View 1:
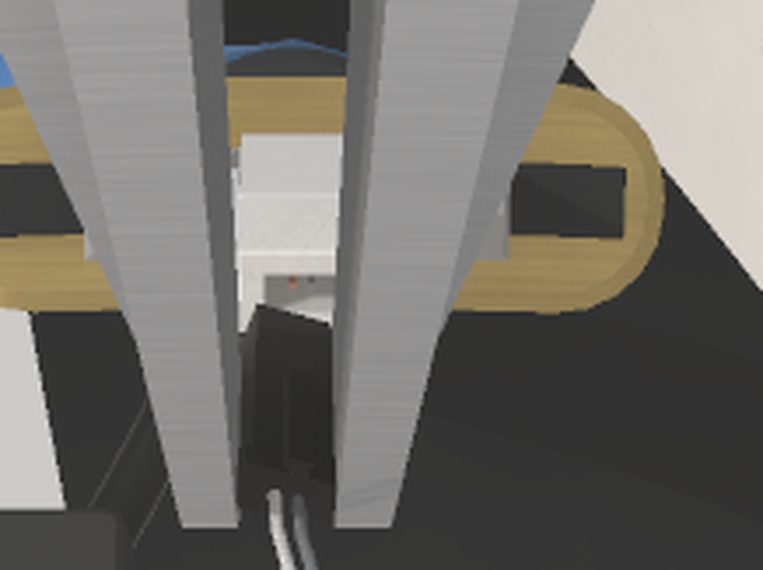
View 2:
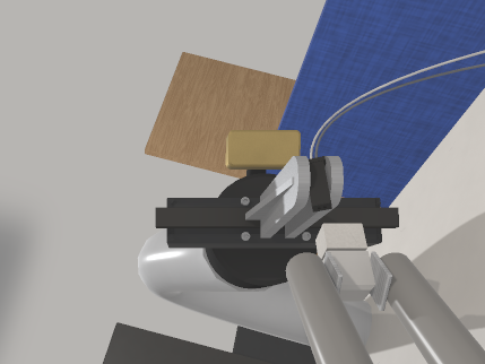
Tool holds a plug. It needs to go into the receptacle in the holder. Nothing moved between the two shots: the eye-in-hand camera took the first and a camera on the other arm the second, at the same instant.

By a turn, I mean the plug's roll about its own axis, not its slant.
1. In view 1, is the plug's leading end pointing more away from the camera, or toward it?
away

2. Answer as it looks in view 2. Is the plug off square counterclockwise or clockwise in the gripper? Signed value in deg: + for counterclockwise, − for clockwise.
19

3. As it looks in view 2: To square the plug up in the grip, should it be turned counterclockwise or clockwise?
clockwise

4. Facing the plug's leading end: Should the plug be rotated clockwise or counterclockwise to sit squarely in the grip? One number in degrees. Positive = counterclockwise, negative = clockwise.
-19
